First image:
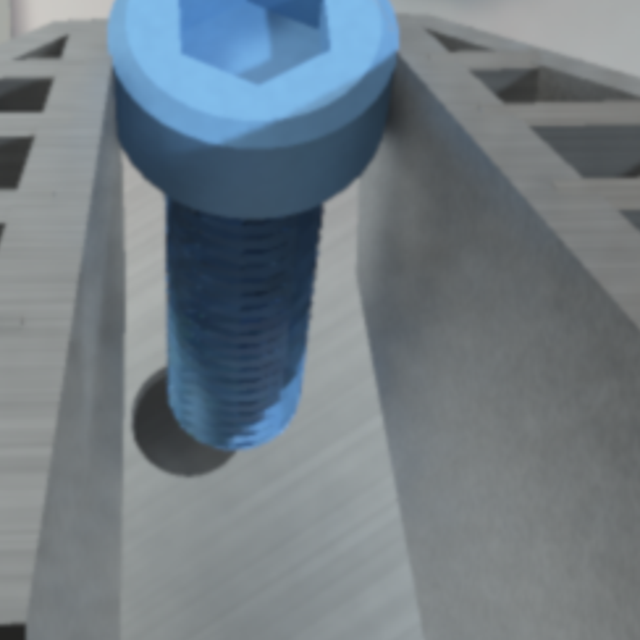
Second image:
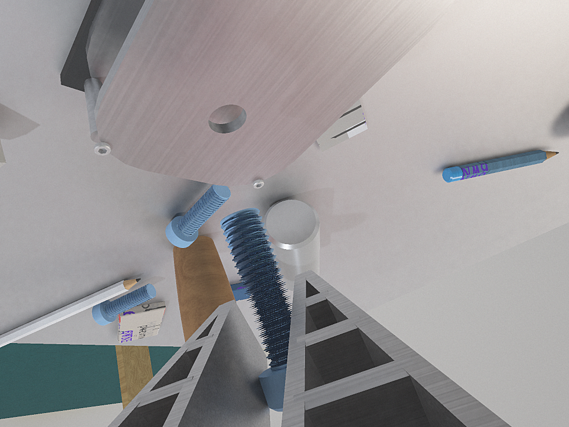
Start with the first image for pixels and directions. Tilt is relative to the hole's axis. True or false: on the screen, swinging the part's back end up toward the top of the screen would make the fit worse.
True
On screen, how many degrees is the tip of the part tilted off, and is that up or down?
15°, down
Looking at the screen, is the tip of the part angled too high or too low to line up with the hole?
Too low
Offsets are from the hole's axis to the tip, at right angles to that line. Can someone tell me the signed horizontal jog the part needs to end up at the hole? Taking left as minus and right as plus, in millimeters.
-4.0 mm
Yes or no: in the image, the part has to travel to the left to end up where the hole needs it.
Yes
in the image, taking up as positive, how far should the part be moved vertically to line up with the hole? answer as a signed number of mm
+4.6 mm
